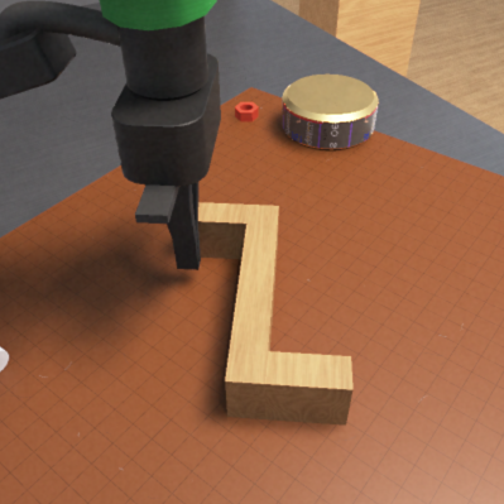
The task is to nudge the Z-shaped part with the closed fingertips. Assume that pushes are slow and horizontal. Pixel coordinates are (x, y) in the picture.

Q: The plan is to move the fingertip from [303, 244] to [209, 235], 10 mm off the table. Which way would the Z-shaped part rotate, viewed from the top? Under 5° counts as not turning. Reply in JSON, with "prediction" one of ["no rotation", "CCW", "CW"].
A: {"prediction": "CCW"}

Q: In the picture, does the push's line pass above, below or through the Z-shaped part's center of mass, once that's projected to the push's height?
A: Above it

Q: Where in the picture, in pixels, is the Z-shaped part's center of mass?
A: [256, 298]

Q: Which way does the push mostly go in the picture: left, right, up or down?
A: left
